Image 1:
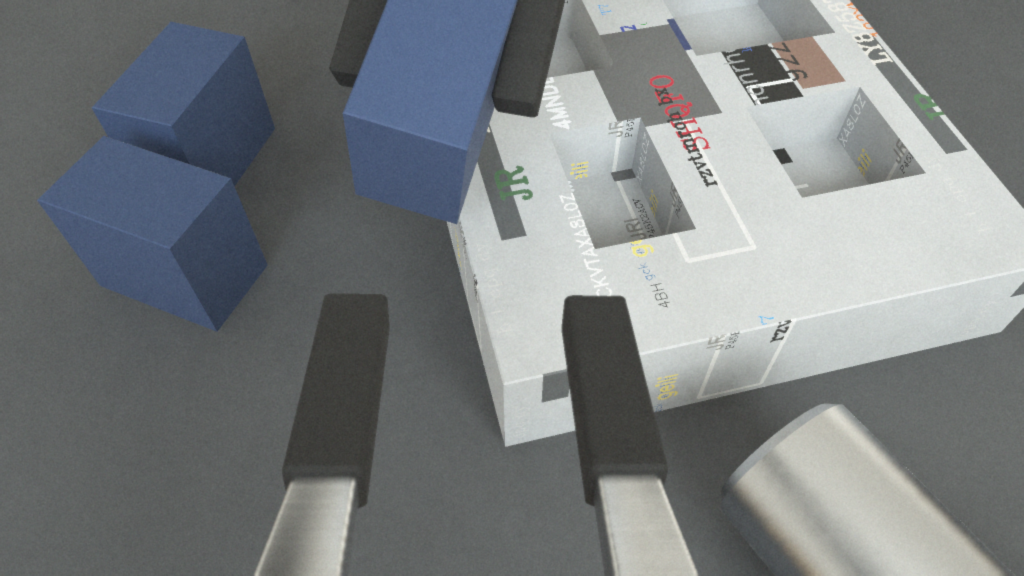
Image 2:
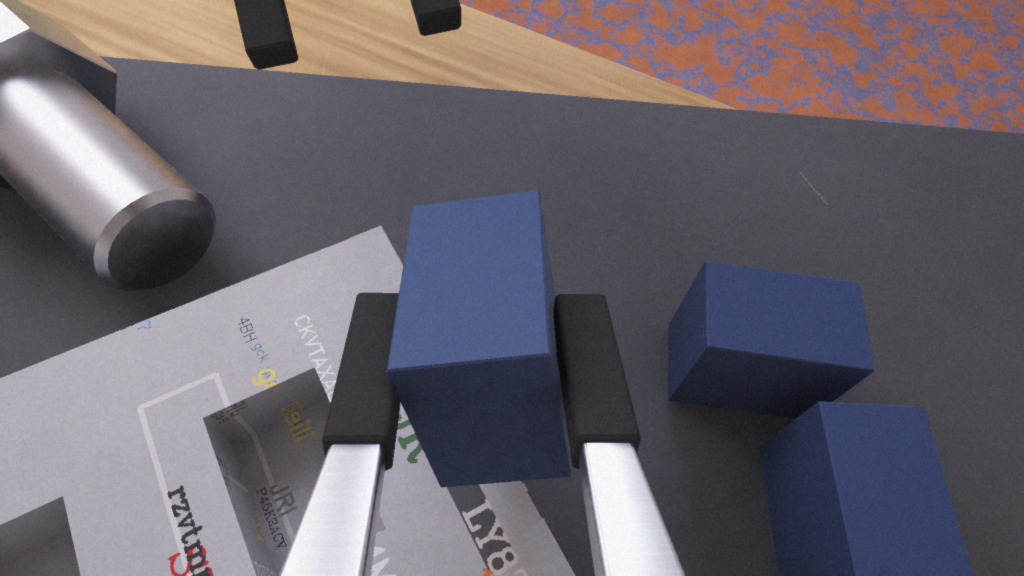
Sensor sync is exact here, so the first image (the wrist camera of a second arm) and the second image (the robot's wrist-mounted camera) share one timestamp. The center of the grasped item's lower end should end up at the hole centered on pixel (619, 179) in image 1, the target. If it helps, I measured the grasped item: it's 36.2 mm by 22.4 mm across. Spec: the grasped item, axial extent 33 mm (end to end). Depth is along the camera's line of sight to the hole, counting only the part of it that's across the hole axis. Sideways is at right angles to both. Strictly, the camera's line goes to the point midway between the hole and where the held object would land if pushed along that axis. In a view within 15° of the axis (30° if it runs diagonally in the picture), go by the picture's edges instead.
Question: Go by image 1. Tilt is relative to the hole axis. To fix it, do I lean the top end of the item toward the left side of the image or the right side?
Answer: Left side
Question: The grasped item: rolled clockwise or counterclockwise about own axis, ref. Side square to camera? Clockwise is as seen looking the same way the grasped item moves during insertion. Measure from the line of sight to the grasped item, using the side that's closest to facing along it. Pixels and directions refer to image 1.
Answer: Clockwise
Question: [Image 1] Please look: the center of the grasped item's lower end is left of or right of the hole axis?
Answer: Left
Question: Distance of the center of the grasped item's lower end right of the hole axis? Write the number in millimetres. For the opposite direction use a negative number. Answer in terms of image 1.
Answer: -42.9
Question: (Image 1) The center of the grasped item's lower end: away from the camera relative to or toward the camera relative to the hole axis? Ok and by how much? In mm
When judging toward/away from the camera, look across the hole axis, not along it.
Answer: 1.2 mm toward
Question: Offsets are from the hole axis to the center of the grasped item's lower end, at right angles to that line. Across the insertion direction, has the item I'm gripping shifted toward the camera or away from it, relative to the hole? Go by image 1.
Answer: It has shifted toward the camera.
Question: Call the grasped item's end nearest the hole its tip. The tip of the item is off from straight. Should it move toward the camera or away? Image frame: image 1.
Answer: toward
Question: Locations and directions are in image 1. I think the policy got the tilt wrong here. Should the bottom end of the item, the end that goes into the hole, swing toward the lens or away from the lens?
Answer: toward
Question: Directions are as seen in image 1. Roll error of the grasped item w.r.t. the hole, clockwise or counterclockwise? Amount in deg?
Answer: 27.9° clockwise
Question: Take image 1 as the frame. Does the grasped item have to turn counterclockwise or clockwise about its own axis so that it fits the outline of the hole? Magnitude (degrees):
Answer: 27.9° counterclockwise
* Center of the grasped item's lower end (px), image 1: [431, 138]
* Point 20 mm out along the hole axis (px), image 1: [629, 113]
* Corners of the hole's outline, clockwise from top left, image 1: [549, 133], [640, 117], [696, 229], [594, 249]
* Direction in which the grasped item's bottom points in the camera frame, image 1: [-0.12, 0.32, 0.94]
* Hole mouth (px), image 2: [291, 471]
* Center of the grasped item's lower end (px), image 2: [505, 395]
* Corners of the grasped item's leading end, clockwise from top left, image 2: [452, 329], [558, 318], [571, 477], [441, 488]
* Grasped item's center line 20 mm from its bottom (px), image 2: [486, 326]
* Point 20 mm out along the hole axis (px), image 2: [262, 441]
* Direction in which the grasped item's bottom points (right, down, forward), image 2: [0.15, 0.69, 0.70]
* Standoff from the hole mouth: 13.3 mm
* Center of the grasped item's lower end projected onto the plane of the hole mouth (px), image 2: [502, 418]
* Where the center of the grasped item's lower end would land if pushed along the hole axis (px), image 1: [436, 180]
